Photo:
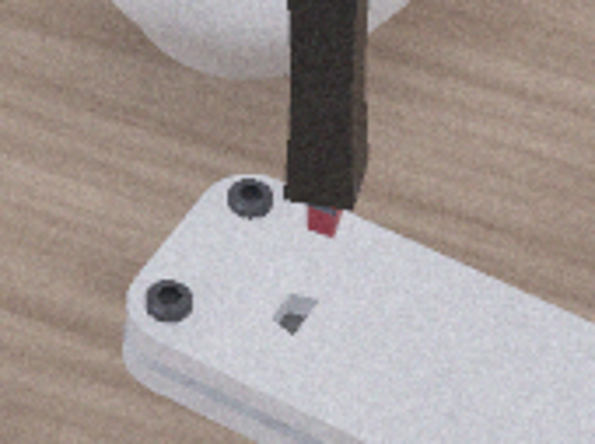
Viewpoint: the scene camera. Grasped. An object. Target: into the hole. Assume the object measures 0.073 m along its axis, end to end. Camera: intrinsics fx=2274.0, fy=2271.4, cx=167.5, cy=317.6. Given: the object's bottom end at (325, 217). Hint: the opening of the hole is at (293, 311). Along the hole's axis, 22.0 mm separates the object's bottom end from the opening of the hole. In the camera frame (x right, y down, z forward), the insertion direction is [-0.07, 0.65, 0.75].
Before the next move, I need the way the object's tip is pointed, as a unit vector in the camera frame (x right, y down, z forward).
[0.04, 0.69, 0.72]
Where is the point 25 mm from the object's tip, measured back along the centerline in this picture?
(328, 43)
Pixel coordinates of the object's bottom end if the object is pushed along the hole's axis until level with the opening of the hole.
(302, 345)
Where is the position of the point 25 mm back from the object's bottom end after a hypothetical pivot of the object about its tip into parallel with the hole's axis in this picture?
(356, 50)
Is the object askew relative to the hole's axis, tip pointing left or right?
Right
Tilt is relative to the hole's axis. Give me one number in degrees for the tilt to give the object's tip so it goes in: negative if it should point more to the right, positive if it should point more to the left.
+7°
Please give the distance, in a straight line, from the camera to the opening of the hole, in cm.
27.2 cm
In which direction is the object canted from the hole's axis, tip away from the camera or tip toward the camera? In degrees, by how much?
Toward, 2°
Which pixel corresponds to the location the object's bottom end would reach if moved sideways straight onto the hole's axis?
(316, 183)
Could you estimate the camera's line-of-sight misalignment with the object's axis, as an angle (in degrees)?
46°
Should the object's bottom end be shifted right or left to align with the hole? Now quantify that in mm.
Left, 1.7 mm
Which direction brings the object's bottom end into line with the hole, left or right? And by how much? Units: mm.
Left, 1.7 mm
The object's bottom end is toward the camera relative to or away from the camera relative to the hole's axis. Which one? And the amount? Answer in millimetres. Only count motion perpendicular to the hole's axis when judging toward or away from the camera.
Toward, 5.0 mm
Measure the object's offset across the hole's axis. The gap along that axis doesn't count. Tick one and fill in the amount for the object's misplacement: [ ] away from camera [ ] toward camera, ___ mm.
Toward camera, 5.0 mm
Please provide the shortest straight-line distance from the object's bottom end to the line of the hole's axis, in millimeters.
5.3 mm
